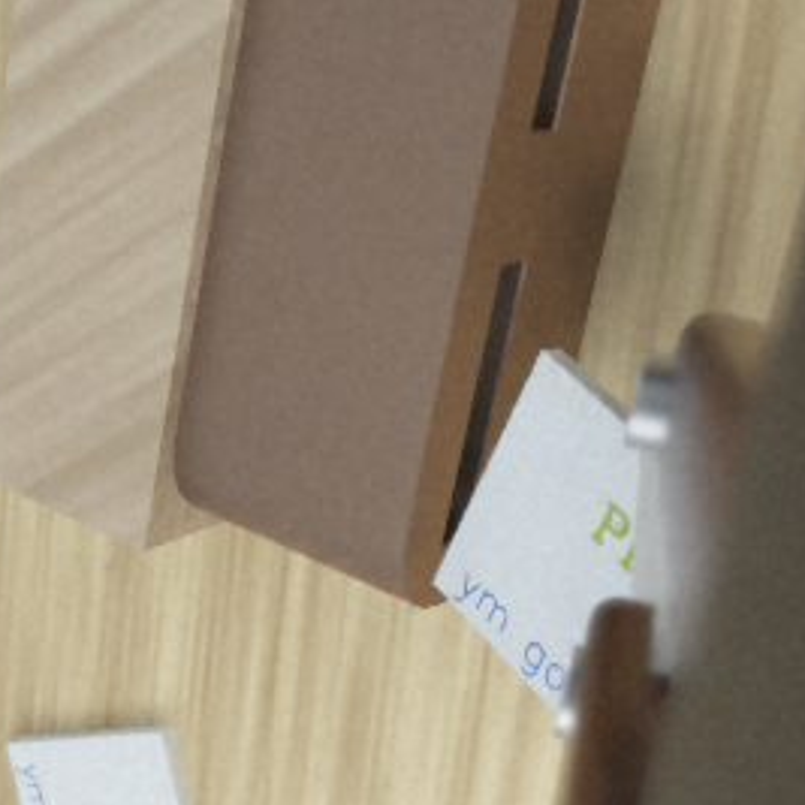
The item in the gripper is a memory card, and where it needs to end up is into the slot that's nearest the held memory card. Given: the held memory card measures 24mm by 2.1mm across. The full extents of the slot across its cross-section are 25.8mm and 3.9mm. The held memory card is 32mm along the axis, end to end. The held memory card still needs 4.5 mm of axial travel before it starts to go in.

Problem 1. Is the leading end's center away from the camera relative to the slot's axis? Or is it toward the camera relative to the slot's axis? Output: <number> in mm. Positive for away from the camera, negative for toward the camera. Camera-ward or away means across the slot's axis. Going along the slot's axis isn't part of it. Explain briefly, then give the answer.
Leading end at [493, 467], slot at [483, 407]
Gap along the axis ≈ 4.5 mm
Pushed straight in, it lands at [448, 448]
Its miss has a component of 17.1 px toward the camera
Scale that way ≈ 5.22 px/mm
Offset = 17.1 / 5.22 = 3.3 mm
=> -3.3
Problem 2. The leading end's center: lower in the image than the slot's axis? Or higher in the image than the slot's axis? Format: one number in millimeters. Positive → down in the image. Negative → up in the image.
4.4
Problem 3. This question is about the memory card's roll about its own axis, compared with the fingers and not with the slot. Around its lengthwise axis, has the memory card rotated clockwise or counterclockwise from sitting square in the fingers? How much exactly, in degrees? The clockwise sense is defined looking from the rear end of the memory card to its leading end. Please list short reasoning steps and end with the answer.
Across its leading end, its midline runs from [440, 579] to [549, 347]
Square in the fingers, that would run from [443, 578] to [546, 348]
So it's rolled about 2° clockwise
=> Clockwise, 2°
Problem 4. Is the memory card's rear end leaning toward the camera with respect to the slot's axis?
Yes
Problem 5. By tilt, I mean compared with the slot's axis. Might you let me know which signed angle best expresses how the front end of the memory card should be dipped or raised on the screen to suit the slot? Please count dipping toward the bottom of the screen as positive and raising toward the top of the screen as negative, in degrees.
+18°
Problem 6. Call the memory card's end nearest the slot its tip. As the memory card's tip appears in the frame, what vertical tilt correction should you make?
Tip tilted down
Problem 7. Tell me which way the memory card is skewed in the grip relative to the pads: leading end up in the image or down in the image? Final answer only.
Up
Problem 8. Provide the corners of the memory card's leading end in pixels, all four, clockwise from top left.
[540, 348], [558, 347], [449, 577], [431, 581]
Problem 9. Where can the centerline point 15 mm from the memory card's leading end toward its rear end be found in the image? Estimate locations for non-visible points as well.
[609, 581]
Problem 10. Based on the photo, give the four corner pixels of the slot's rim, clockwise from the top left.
[503, 267], [526, 262], [465, 537], [442, 548]
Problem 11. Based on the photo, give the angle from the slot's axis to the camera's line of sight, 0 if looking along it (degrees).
64°
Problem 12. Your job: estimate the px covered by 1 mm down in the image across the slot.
11.7
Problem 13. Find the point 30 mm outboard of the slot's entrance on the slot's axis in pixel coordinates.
[799, 532]
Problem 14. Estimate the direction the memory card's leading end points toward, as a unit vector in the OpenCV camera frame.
[-0.66, -0.57, 0.49]
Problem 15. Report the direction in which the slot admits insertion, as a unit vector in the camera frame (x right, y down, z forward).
[-0.88, -0.33, 0.34]
